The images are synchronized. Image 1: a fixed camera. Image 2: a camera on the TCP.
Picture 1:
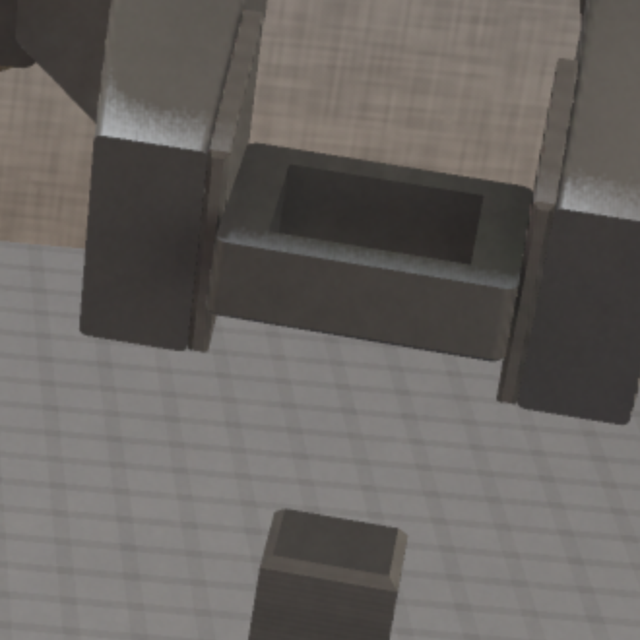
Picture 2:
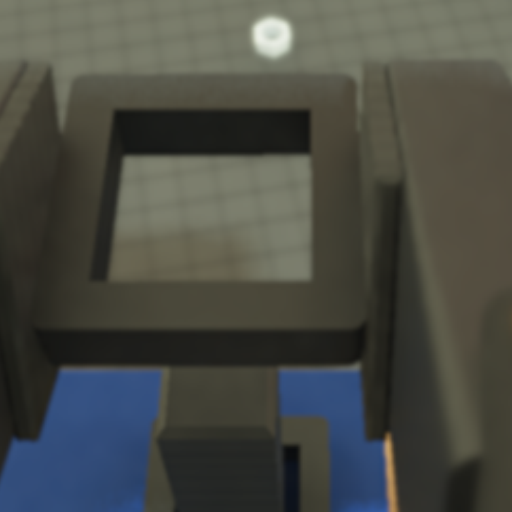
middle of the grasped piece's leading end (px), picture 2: [212, 234]
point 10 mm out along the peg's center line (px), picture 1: [358, 413]
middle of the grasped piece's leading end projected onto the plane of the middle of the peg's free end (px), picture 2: [229, 363]
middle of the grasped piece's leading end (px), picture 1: [365, 285]
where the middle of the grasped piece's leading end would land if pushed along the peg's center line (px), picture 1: [321, 547]
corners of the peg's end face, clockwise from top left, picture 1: [285, 508], [398, 528], [389, 575], [273, 555]
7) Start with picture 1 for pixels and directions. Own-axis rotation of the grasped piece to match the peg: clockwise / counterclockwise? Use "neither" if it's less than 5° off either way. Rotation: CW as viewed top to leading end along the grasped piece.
neither
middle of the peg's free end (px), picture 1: [336, 541]
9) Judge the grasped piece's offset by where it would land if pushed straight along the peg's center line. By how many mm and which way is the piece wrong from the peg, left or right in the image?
0.9 mm left
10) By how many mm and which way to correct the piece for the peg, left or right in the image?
0.9 mm right
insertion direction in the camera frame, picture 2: [0.00, 0.61, 0.80]
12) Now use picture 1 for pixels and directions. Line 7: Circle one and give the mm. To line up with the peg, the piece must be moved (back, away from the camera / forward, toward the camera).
Back, away from the camera, 1.4 mm
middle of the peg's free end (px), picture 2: [217, 379]
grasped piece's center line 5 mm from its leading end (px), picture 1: [377, 218]
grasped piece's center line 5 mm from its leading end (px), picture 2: [207, 193]
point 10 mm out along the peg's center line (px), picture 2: [209, 322]
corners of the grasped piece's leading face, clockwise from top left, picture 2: [85, 121], [353, 120], [363, 368], [44, 369]
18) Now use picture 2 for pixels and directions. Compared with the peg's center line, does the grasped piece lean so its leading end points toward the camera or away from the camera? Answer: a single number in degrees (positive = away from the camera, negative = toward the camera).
0
